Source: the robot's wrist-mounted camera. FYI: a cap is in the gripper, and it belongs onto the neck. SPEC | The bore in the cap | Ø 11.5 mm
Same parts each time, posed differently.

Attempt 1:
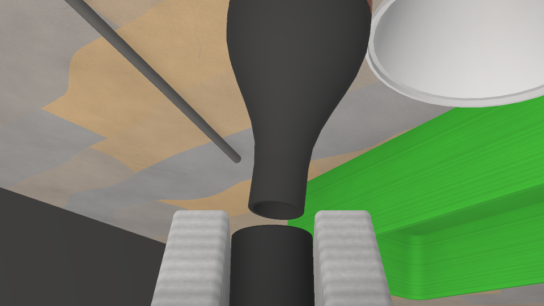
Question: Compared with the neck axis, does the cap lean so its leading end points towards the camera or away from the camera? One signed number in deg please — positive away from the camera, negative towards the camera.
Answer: 0

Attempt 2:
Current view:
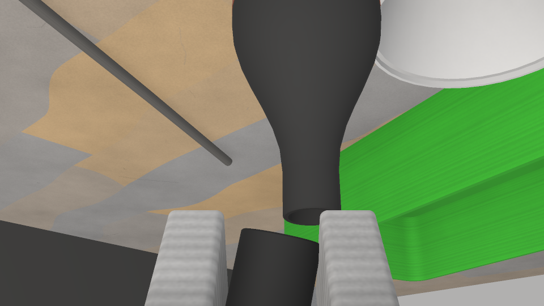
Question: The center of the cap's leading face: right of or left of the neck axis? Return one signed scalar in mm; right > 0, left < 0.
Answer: -5.7
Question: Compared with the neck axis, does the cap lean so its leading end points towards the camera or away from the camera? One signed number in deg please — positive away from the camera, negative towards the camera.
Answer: -11

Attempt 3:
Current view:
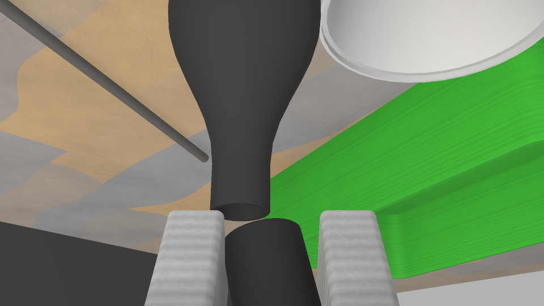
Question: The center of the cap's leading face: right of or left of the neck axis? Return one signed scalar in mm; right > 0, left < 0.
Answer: 3.9
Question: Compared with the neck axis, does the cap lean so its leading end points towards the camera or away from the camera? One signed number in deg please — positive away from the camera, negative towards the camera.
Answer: 10

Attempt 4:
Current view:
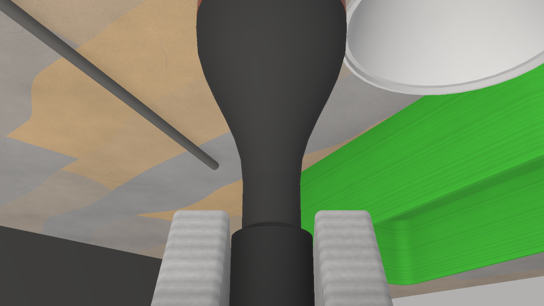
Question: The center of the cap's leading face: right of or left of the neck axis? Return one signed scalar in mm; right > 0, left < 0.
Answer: 0.1
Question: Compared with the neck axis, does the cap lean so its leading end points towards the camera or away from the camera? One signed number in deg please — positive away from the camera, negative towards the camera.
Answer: 0

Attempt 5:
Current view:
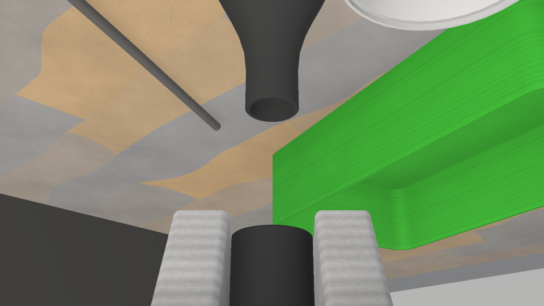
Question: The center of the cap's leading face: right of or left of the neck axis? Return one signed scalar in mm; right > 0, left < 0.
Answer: 0.0
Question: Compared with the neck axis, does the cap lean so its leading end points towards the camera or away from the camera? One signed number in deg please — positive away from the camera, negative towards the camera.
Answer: 0

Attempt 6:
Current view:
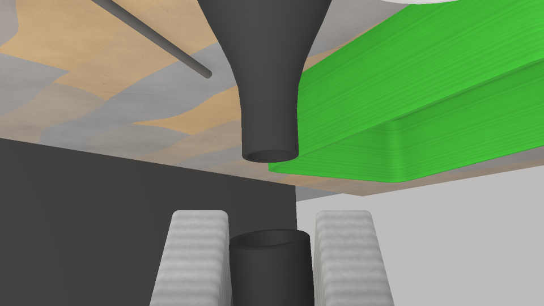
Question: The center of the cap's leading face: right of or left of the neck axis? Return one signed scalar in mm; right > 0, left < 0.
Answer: -0.9
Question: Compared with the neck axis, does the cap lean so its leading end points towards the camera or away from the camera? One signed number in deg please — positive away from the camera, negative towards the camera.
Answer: -18

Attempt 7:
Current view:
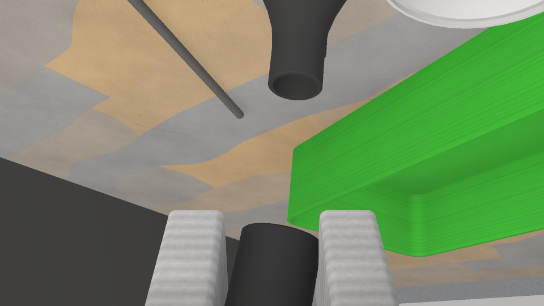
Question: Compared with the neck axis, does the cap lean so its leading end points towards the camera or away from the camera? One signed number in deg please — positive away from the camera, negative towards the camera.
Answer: 0

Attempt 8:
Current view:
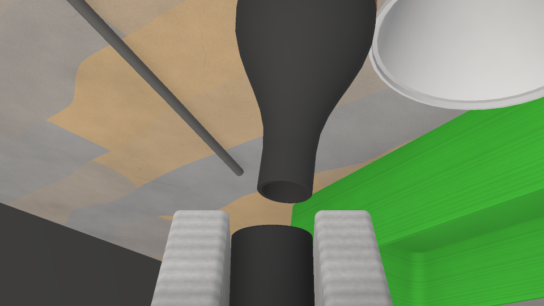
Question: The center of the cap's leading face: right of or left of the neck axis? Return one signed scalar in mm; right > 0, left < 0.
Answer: -1.3
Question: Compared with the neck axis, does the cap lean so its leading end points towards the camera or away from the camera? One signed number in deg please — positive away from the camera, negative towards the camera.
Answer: -3
